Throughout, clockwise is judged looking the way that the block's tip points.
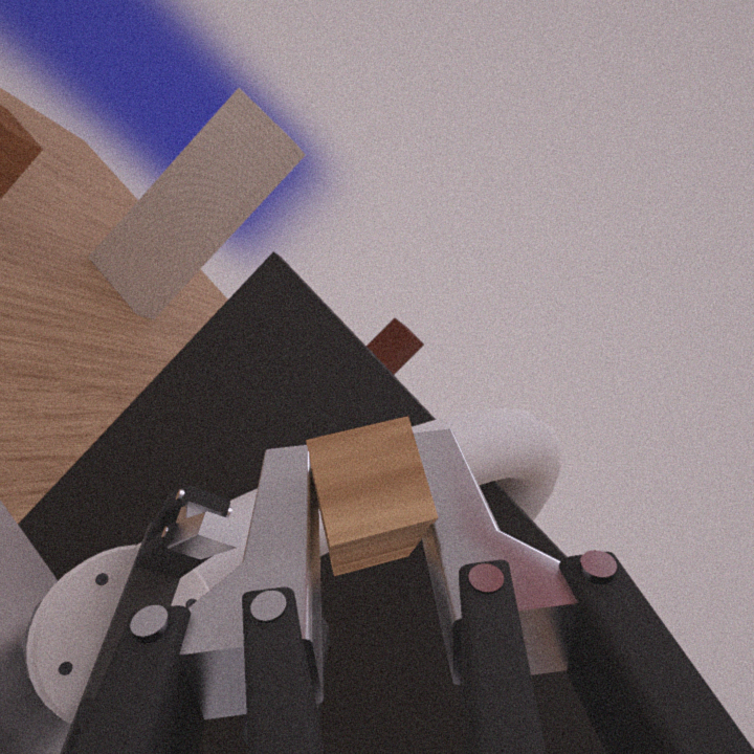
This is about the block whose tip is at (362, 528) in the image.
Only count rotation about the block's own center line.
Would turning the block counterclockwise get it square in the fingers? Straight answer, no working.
no
